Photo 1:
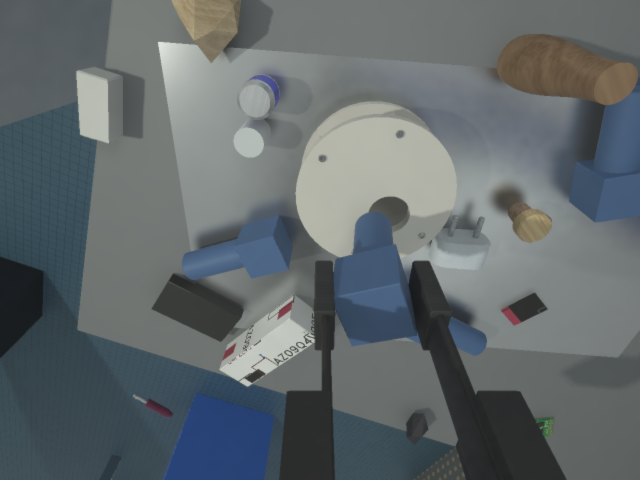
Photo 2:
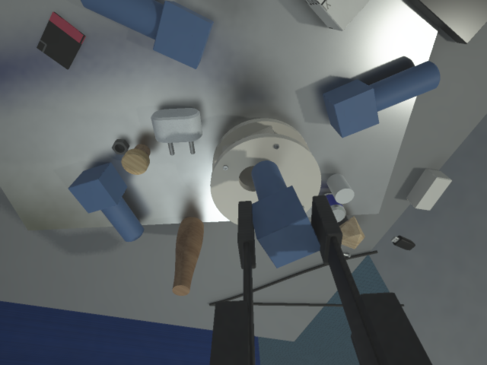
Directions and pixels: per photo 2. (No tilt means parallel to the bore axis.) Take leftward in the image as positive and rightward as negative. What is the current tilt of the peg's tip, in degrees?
4.4°
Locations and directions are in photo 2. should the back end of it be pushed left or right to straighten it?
left
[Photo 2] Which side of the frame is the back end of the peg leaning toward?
Right
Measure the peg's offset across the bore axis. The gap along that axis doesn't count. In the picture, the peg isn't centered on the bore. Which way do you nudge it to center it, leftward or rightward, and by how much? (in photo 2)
Leftward, 10.1 mm
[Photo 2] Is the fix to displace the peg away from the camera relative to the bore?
Yes
